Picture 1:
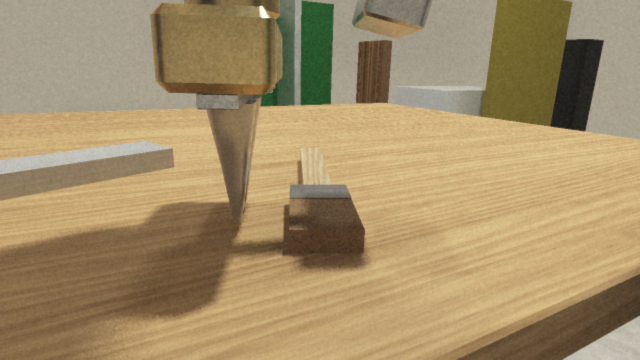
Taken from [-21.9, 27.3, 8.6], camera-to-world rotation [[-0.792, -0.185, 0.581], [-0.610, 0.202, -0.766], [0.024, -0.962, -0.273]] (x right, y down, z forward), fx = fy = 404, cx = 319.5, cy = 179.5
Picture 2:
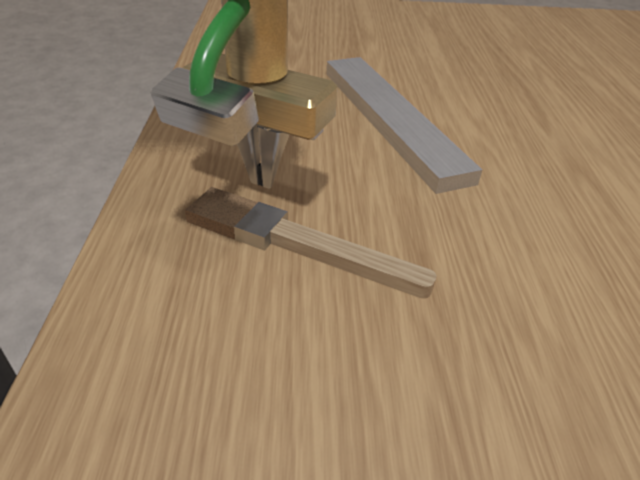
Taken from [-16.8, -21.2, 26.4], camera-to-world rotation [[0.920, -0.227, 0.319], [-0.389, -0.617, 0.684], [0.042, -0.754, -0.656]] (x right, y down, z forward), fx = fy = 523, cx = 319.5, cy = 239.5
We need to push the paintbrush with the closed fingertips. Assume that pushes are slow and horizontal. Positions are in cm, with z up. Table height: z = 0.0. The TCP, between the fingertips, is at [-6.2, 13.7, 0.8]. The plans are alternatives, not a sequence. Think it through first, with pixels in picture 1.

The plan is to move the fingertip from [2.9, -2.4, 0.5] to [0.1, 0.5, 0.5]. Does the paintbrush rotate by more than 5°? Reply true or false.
Center of mass: [316, 189]
Path: [302, 150] to [305, 160]
Looking along the push, its line passes 0.1 cm right of the center of mass.
That leaves almost no lever to turn it.
Answer: false

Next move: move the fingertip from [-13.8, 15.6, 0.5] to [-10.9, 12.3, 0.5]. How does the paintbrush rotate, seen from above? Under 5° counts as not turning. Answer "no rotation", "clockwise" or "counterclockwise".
Center of mass: [316, 189]
Path: [334, 278] to [325, 234]
The line of the push goes through the center of mass.
That leaves almost no lever to turn it.
Answer: no rotation

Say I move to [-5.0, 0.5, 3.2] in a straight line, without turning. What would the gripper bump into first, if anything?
Path of the gripper's tip: [239, 213] to [356, 136]
Height above the table: 0.8 cm to 3.2 cm
Nothing is in the way.
Answer: Nothing
